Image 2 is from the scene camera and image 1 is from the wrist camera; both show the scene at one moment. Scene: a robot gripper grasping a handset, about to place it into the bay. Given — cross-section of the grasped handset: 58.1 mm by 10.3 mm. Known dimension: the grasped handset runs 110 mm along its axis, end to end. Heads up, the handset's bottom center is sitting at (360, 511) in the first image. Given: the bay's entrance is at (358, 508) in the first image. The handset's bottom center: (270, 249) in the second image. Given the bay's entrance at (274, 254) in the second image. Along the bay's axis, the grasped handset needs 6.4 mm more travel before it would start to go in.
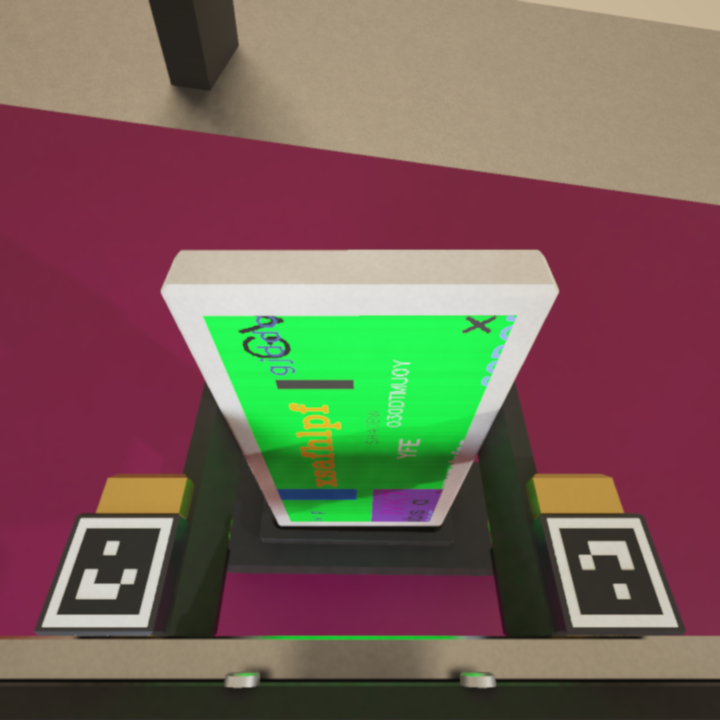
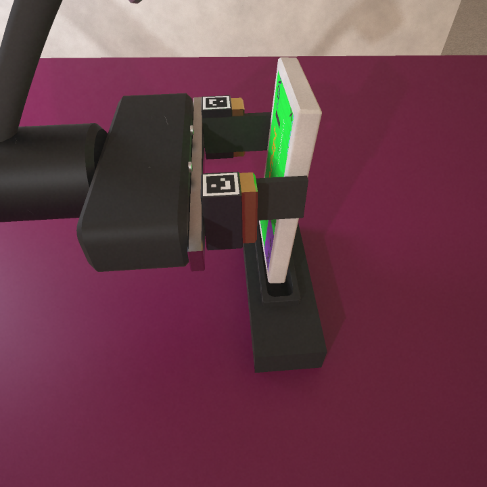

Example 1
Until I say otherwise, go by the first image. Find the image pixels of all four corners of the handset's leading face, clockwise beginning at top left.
(284, 500), (436, 500), (438, 523), (281, 523)
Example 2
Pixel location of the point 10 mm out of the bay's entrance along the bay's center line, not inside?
(361, 501)
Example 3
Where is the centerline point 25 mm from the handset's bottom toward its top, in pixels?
(360, 485)
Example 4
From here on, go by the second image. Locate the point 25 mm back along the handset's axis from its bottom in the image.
(275, 220)
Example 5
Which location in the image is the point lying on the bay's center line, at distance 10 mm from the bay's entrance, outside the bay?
(275, 245)
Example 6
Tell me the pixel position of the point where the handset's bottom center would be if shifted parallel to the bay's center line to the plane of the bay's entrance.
(270, 255)
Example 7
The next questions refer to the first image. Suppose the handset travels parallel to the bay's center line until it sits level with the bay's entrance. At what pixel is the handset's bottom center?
(358, 516)
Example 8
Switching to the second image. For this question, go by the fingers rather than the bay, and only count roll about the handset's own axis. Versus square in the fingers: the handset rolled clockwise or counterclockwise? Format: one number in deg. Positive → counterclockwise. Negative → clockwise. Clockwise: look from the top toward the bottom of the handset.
0.0
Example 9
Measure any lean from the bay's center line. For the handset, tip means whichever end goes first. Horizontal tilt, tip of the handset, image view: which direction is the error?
Left
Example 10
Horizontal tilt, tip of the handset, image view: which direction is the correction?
Right
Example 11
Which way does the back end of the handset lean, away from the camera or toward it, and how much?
Away from the camera, 5.9 degrees.
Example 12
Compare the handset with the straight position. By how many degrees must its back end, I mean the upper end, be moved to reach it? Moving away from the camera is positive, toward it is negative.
-5.9°
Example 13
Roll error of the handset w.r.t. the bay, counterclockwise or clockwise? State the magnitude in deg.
0.2° clockwise
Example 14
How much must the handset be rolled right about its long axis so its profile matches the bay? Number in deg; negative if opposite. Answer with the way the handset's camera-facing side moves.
0.2
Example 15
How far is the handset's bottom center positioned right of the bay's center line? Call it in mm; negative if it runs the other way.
-3
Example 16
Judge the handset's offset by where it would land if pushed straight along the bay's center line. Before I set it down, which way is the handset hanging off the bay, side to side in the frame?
Left
